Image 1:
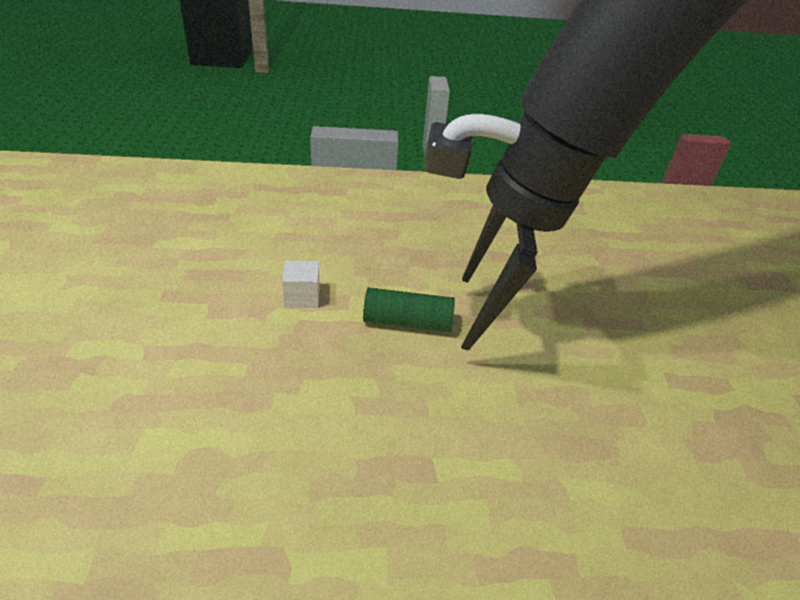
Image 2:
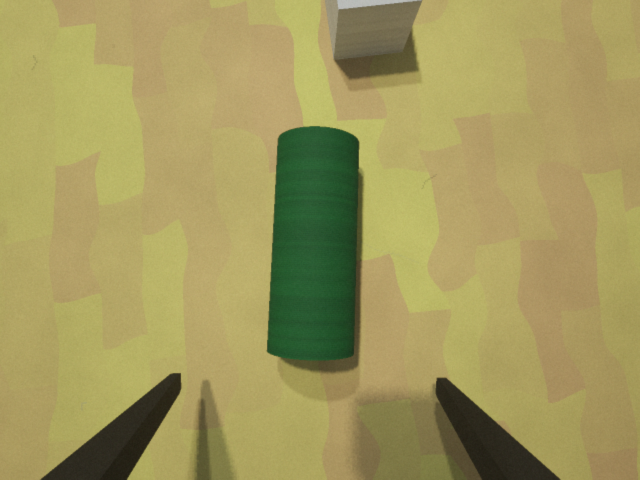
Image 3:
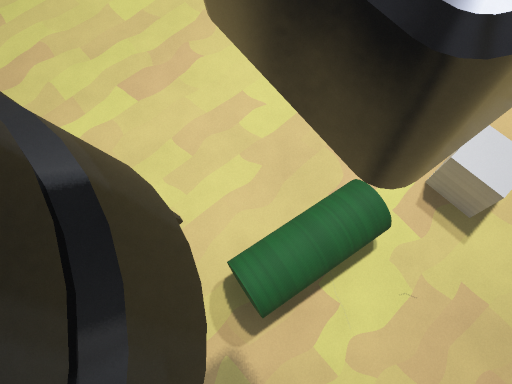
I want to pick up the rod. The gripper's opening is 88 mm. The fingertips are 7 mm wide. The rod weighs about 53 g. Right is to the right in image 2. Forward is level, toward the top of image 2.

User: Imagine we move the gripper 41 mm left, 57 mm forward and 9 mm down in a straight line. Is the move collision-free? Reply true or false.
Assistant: false
